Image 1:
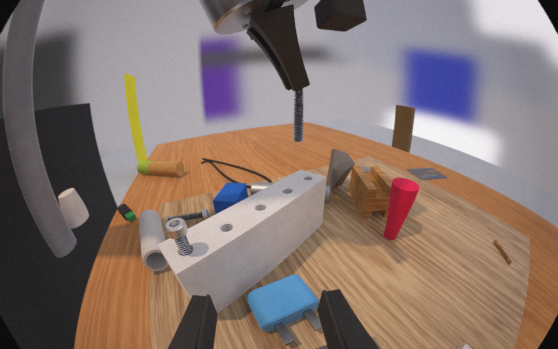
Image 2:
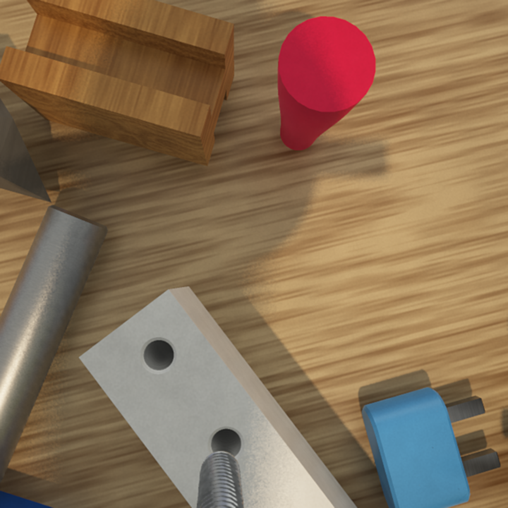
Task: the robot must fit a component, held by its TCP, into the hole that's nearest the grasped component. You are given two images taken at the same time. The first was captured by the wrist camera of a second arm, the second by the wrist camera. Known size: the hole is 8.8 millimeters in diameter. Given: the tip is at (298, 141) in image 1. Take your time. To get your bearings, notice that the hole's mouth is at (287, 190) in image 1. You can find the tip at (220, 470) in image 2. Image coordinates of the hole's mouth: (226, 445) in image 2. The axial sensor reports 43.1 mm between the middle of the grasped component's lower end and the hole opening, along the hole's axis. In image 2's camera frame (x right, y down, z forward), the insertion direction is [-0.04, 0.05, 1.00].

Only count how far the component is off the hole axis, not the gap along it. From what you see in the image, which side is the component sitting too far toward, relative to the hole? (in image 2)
The left

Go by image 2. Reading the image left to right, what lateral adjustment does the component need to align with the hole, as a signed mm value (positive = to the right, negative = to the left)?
+1.0 mm

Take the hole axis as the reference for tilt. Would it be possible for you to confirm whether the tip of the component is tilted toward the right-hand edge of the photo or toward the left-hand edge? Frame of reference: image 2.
It is tilted toward the left-hand edge.

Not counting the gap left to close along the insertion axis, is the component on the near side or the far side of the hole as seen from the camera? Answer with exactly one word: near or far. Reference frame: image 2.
near

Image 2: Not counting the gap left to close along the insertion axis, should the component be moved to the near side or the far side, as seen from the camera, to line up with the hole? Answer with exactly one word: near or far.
far

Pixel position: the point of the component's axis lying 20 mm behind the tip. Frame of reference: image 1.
(298, 116)

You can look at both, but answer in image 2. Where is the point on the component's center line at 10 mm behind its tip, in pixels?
(220, 492)

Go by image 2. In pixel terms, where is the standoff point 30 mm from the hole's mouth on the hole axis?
(223, 492)

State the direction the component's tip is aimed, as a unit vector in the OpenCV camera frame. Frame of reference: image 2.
[-0.07, 0.07, 0.99]

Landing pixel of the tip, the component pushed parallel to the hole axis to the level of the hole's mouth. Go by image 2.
(225, 410)

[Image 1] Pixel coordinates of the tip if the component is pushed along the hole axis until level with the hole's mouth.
(298, 188)

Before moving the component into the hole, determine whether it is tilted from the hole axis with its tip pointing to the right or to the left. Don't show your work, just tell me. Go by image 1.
left

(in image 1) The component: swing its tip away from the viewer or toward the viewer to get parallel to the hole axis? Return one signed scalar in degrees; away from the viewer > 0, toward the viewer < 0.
-2
